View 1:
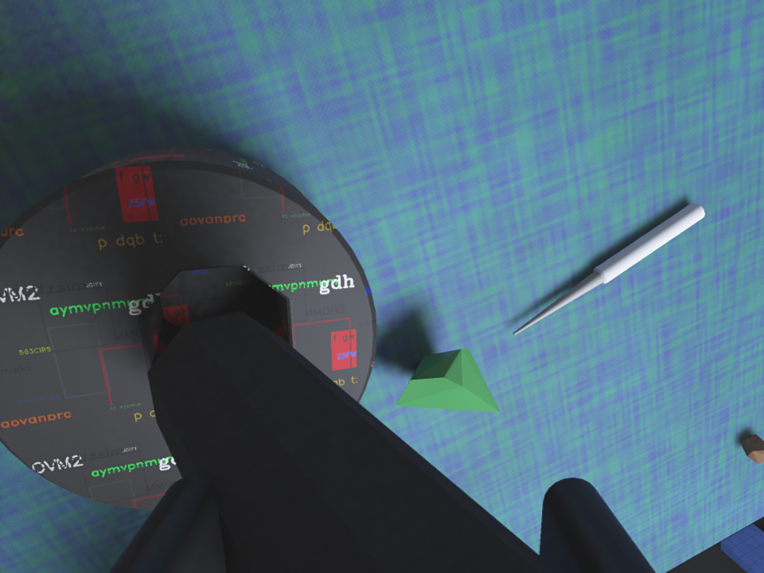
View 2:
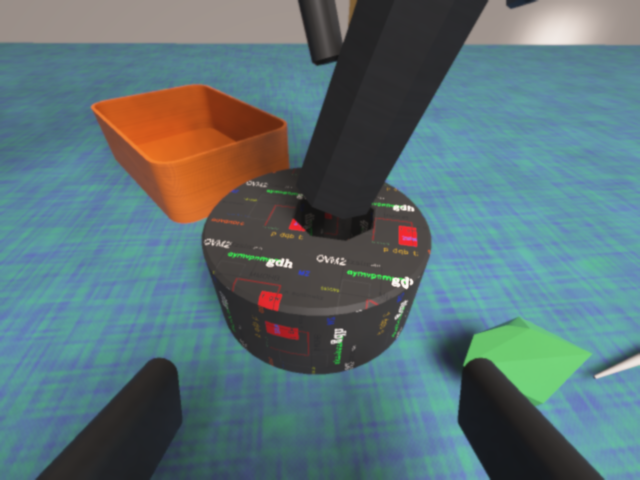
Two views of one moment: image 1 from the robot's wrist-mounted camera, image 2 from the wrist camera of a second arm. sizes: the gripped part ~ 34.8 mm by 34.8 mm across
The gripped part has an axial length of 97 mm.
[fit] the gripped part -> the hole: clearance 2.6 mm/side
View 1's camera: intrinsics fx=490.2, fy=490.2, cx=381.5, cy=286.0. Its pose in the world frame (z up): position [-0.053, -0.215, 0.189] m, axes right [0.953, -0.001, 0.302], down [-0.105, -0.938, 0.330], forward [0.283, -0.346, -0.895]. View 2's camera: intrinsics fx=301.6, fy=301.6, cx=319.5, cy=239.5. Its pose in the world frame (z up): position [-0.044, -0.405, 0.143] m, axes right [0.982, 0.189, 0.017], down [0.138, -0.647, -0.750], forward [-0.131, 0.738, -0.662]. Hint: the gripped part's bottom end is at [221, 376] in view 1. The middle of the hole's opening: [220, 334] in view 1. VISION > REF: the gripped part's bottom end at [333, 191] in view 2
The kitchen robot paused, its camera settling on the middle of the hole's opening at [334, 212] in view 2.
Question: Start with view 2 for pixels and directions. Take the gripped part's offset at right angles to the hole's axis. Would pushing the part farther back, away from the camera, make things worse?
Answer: No
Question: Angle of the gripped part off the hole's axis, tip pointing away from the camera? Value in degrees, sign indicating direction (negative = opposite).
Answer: 2
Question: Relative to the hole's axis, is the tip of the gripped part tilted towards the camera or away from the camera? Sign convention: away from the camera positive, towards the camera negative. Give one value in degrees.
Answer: 2
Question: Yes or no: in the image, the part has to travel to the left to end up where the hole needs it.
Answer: No
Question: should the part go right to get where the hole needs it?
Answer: yes
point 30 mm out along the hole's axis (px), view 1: [220, 386]
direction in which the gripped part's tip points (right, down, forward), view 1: [-0.58, -0.28, 0.77]
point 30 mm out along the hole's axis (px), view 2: [337, 159]
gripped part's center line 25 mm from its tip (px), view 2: [354, 144]
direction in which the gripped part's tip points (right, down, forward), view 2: [-0.32, 0.68, 0.67]
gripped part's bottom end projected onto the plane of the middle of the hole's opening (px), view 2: [332, 218]
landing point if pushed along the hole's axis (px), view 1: [220, 350]
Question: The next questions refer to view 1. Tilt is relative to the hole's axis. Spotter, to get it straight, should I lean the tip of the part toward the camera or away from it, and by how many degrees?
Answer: Toward the camera, 2°
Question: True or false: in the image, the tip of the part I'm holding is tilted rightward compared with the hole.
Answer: False
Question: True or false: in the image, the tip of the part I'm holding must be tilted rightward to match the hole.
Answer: True
